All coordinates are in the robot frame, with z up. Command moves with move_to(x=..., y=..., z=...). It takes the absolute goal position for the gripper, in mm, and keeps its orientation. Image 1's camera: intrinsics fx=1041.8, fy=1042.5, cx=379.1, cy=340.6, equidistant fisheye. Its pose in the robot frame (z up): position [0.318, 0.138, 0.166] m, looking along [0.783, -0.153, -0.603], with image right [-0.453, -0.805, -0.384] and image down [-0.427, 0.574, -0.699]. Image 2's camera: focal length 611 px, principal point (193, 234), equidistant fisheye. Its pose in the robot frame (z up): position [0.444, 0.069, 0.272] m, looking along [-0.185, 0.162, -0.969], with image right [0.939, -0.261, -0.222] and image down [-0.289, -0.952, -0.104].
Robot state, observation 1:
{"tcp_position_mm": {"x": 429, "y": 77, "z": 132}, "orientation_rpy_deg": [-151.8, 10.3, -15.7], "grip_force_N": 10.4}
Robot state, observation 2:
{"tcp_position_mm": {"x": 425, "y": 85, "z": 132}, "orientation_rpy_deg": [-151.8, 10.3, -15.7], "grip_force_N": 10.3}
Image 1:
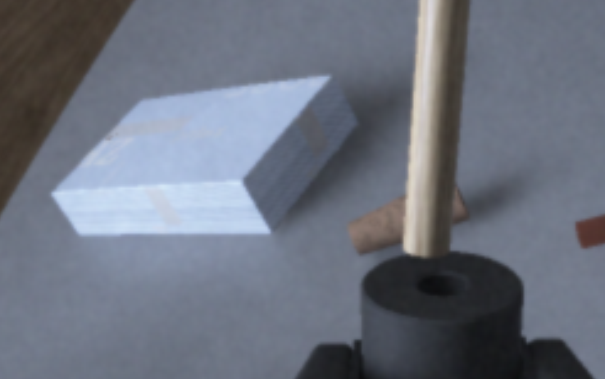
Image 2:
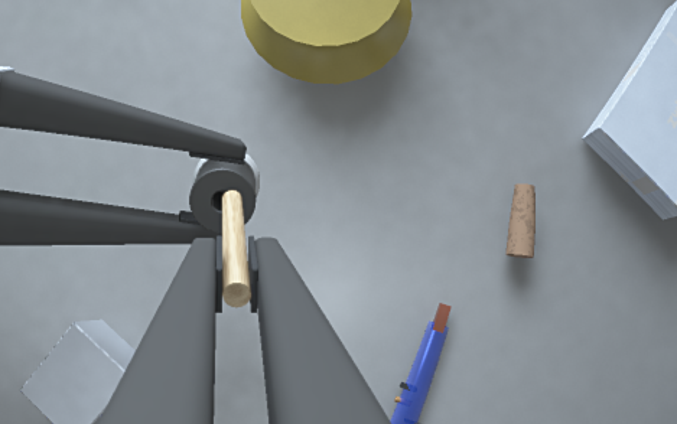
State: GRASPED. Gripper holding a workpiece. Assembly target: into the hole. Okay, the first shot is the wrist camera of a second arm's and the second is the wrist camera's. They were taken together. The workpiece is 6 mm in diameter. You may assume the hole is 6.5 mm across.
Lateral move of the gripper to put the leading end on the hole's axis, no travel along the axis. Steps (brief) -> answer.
Now at {"x": 425, "y": 85, "z": 132}
Move by {"x": -3, "y": 0, "z": 0}
x: 425 - 3 = 422
y: 85 + 0 = 85
z: 132 + 0 = 132
So: move_to(x=422, y=85, z=132)
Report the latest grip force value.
10.3 N
